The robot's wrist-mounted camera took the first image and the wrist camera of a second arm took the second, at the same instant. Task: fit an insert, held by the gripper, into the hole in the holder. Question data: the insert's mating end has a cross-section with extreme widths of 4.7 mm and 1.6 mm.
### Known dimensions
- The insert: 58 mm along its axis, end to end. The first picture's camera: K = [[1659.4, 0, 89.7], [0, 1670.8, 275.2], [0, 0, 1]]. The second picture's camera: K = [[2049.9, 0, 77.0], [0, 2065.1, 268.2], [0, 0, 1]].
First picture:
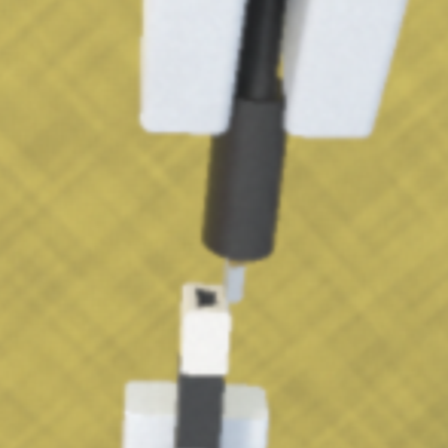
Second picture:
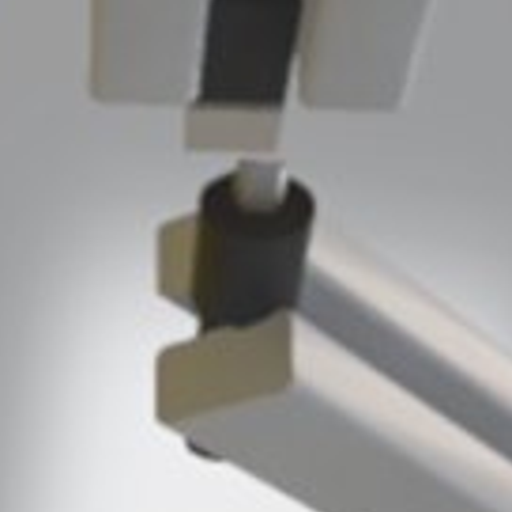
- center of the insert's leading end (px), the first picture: (232,294)
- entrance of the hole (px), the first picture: (206,298)
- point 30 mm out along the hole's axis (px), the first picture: (224,27)
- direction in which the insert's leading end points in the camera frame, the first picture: [-0.06, 0.91, 0.40]
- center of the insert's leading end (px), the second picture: (262,167)
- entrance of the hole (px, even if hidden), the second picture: (229,131)
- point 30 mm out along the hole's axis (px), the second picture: (205,289)
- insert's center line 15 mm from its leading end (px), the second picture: (250,253)
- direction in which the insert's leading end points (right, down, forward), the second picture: [0.00, -0.51, -0.86]
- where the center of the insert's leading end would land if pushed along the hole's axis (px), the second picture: (264,156)
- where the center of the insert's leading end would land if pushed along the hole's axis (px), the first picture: (230,310)
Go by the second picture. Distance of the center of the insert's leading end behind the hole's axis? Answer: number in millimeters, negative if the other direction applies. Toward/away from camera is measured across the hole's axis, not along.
-2
